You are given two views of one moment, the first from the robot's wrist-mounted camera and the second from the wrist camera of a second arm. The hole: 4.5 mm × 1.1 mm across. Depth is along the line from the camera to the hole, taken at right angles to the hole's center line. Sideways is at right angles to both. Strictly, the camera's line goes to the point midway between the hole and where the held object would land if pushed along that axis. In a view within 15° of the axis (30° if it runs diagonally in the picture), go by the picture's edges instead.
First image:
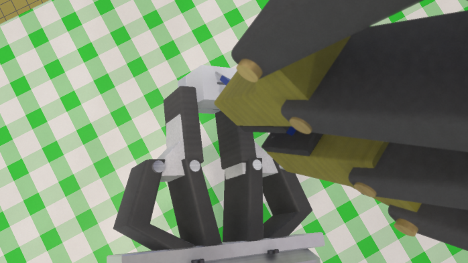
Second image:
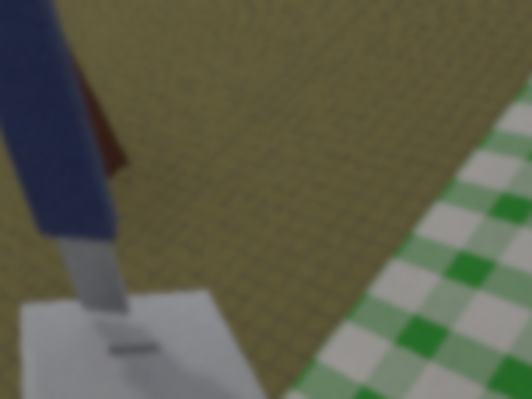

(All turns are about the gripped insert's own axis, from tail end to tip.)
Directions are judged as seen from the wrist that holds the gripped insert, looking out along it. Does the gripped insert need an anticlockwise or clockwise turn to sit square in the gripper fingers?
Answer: clockwise
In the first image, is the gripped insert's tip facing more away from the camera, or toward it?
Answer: away
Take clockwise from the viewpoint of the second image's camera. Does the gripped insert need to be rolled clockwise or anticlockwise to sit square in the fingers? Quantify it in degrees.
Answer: 16° clockwise
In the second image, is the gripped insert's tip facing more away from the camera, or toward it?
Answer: away
